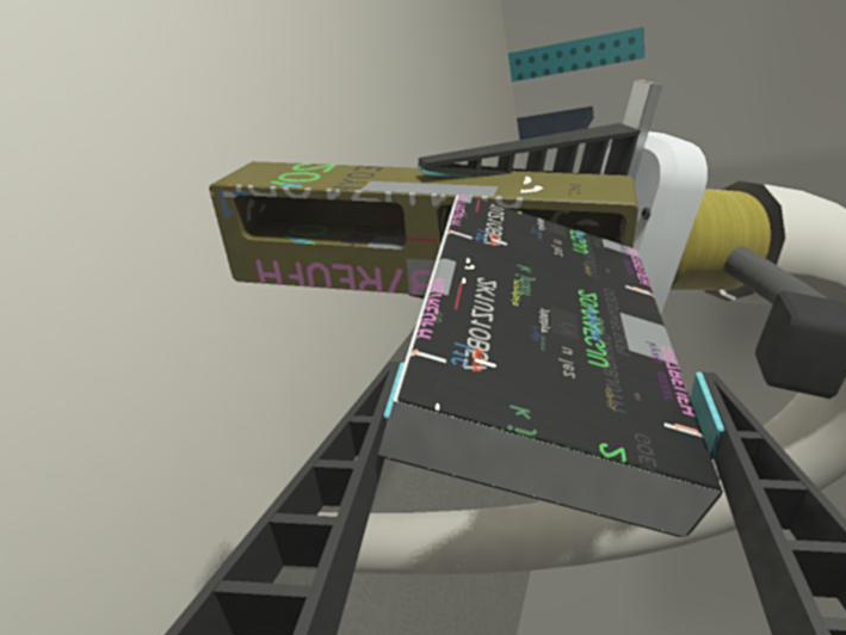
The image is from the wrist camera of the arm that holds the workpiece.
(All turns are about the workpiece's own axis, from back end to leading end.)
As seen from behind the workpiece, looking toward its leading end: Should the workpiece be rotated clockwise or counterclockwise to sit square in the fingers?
Counterclockwise
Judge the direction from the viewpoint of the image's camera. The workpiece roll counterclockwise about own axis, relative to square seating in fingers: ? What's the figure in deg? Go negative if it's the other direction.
-18
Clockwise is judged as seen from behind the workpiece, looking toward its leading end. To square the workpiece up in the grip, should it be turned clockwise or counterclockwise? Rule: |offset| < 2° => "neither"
Counterclockwise
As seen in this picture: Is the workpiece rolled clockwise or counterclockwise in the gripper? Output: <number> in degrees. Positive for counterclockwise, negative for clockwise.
-18
